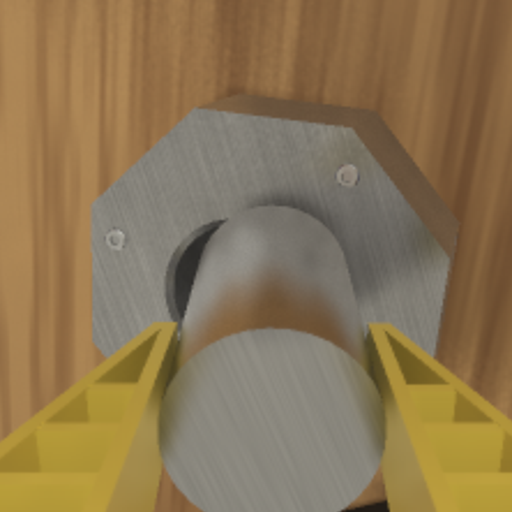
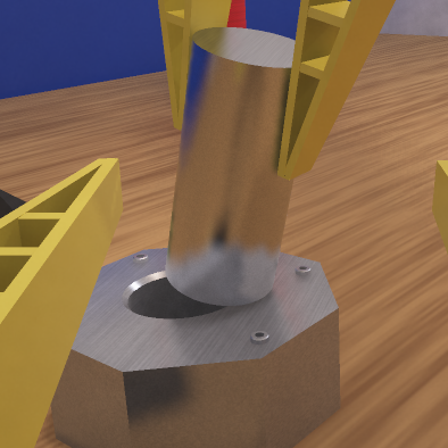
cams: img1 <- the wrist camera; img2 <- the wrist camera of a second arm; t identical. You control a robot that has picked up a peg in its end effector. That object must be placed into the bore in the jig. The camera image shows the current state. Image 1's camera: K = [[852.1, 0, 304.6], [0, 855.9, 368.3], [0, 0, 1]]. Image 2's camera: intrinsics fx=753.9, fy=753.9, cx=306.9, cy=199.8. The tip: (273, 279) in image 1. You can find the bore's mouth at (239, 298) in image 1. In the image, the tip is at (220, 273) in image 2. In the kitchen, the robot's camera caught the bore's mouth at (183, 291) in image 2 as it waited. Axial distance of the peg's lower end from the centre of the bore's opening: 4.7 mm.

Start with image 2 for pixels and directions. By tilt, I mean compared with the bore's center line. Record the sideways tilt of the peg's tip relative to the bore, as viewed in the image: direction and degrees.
Left, 10°
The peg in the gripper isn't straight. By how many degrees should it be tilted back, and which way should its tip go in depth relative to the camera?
11°, tip toward the camera
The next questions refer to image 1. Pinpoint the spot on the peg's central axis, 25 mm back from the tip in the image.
(272, 325)
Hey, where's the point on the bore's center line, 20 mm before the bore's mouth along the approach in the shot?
(208, 331)
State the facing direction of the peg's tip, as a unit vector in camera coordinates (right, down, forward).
[-0.03, -0.41, 0.91]
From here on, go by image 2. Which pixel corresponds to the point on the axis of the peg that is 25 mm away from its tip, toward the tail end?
(232, 193)
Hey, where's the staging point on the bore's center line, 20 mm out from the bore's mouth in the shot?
(177, 222)
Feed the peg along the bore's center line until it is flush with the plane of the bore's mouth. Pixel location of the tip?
(221, 289)
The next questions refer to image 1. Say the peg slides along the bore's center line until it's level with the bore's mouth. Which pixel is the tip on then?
(279, 273)
